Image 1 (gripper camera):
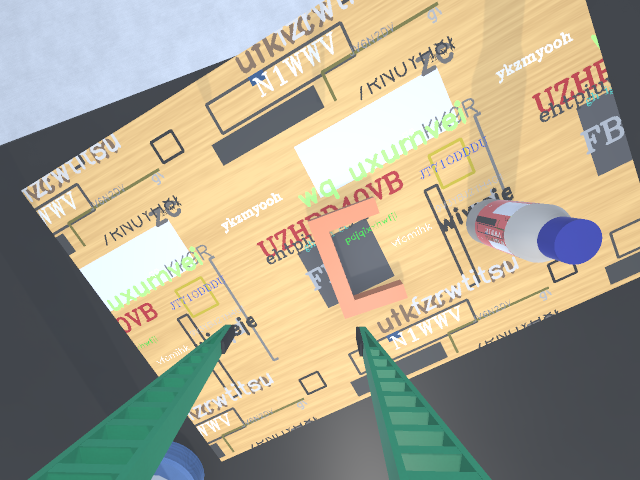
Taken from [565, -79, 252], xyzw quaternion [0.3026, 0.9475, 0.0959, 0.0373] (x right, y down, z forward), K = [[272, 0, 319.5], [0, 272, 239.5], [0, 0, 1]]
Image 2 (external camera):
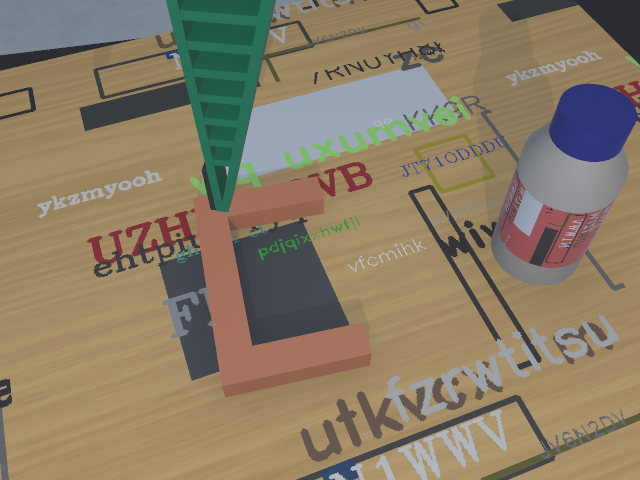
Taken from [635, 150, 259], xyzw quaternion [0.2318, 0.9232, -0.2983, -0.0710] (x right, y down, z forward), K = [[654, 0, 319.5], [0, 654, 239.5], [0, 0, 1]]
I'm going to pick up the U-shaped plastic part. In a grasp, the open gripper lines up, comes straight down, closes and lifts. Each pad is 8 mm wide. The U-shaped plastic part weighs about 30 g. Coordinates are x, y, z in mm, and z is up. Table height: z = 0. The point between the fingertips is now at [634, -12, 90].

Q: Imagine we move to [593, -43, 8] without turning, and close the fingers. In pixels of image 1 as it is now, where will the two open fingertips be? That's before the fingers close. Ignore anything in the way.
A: [276, 233] and [363, 234]

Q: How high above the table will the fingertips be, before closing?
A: 8 mm

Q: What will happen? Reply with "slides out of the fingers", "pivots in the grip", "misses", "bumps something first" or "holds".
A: holds
